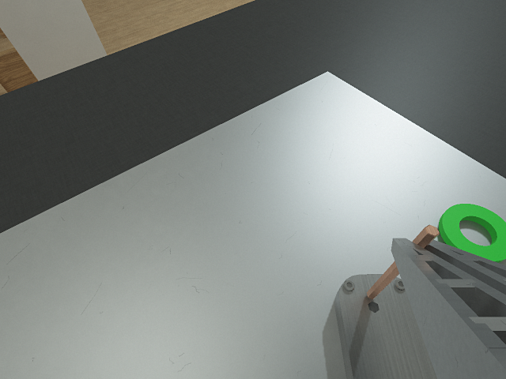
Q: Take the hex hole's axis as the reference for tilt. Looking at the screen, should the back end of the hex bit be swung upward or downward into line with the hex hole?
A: downward

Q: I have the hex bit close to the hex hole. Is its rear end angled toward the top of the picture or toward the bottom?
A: Top

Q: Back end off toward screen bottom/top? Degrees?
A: Toward screen top, 1.5°

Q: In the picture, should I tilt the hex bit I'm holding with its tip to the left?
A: No

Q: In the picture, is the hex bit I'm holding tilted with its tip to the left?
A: Yes

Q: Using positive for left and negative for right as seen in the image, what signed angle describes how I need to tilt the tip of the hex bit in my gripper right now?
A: -2.5°

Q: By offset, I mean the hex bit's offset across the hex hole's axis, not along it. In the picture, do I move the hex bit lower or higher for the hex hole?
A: Move it lower in the picture.
